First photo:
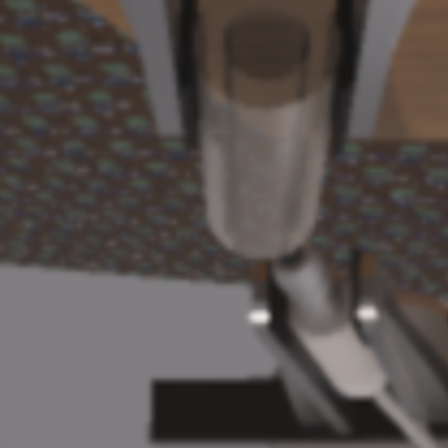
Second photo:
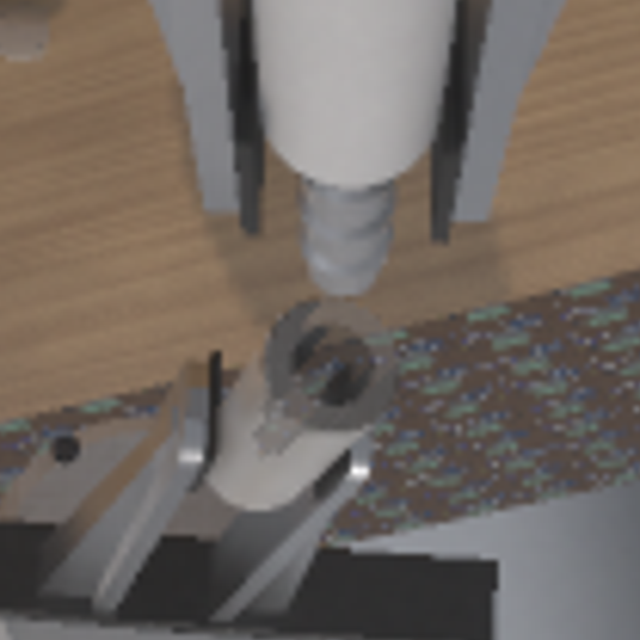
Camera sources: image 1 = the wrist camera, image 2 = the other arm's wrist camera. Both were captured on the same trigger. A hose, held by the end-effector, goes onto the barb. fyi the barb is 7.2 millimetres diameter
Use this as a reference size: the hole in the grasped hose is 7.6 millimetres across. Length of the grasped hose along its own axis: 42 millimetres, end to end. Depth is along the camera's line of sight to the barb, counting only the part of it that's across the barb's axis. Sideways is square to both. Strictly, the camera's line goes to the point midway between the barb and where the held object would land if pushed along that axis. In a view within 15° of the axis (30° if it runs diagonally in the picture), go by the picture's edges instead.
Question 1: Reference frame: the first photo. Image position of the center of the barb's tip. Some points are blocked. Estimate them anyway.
(290, 253)

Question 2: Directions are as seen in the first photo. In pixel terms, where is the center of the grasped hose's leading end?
(261, 207)

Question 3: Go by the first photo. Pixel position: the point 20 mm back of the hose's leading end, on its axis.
(263, 140)

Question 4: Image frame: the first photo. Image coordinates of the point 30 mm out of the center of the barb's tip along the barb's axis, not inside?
(246, 182)

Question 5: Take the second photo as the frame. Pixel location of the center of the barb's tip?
(344, 263)

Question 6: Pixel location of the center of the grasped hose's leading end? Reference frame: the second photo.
(333, 364)

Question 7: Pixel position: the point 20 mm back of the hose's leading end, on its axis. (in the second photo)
(293, 411)

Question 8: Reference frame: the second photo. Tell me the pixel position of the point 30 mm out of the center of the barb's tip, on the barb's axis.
(339, 372)

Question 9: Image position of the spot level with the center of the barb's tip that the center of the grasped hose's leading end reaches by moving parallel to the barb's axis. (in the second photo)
(335, 276)

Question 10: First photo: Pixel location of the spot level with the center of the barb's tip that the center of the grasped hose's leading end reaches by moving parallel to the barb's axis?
(294, 261)

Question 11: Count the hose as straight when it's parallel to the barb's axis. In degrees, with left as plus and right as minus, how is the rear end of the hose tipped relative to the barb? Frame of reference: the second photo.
+11°

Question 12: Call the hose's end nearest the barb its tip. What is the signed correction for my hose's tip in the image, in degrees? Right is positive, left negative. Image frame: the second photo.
-11°

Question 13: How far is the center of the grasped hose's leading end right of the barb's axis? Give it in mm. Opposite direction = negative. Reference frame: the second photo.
-0.6

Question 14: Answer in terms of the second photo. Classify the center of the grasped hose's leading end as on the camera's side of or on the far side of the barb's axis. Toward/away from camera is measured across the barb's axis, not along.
camera's side

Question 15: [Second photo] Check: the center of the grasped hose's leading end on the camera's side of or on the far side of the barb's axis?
camera's side

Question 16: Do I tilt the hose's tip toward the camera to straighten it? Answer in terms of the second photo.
No.

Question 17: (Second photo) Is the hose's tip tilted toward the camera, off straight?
Yes.

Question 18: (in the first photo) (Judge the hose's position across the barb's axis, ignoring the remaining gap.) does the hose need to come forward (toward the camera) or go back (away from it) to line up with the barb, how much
back, 1.3 mm

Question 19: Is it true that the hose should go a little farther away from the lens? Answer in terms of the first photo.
Yes

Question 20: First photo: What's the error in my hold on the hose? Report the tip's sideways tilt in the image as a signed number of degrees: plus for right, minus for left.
-11°
